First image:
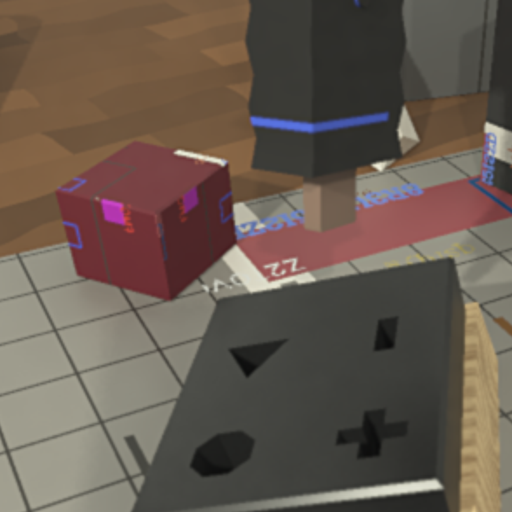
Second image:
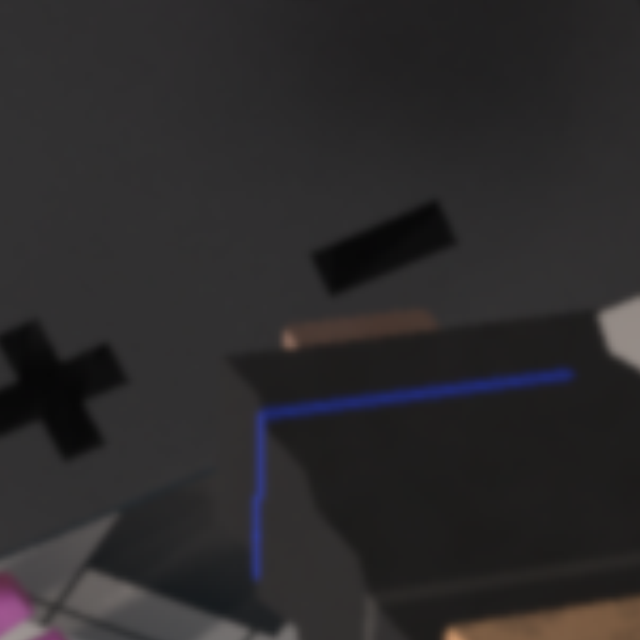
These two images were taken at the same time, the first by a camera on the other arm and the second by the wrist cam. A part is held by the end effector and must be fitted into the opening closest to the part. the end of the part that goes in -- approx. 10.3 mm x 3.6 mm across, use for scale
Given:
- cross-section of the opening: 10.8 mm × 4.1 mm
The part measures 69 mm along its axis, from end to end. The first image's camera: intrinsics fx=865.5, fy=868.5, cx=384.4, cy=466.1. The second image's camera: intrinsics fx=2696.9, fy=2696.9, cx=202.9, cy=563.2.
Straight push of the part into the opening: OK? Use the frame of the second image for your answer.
No. Tilt the part's tail end 19° left and 7° to the near side, pivoting on its tip. Roll it 27° counterclockwise, as seen from its tail end. Shift the part 2.4 mm right and 3.2 mm to the far side. Then guide it straight in.
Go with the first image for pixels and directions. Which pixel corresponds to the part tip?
(330, 225)
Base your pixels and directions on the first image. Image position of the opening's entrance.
(386, 333)
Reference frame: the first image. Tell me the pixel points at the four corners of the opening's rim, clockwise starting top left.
(378, 319), (398, 316), (394, 348), (373, 351)
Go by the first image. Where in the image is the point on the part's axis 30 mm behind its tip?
(329, 31)
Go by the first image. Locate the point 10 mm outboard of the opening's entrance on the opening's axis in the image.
(373, 288)
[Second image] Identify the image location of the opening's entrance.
(383, 248)
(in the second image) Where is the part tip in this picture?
(352, 338)
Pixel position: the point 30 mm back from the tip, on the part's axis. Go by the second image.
(520, 579)
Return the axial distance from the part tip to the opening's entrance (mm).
24.1 mm
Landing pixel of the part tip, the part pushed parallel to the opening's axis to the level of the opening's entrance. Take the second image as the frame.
(351, 210)
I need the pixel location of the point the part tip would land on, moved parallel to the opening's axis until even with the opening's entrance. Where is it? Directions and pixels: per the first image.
(366, 339)
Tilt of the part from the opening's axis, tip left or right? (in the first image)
left
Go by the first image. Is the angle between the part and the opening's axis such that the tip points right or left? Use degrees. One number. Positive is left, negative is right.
17
